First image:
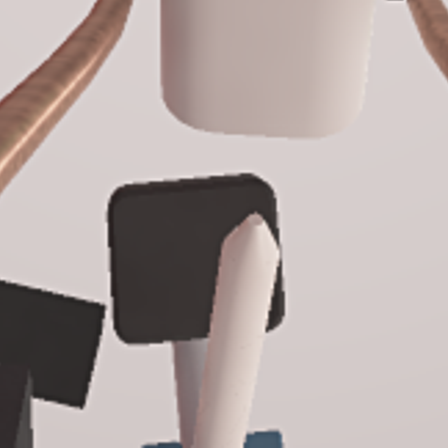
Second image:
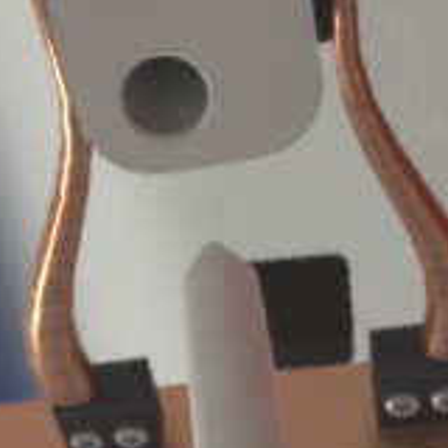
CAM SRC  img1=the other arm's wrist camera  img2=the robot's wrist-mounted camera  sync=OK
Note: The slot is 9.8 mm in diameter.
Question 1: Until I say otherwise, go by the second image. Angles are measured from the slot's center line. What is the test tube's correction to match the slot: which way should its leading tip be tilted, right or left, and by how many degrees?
Right, 4.2 degrees

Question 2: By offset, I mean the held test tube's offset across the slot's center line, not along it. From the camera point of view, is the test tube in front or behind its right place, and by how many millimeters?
Behind, 9 mm

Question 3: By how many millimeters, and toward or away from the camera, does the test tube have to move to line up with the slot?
9 mm toward the camera.

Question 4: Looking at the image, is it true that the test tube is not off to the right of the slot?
No
